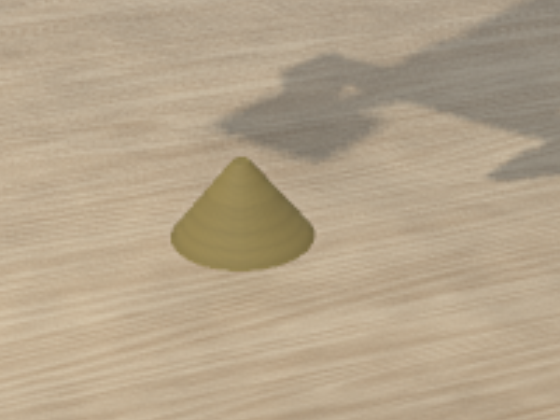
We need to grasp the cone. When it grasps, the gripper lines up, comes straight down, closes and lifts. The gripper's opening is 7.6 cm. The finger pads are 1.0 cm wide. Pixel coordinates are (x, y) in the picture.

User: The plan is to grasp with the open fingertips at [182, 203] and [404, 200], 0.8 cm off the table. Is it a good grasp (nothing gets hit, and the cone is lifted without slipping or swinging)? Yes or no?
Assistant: No
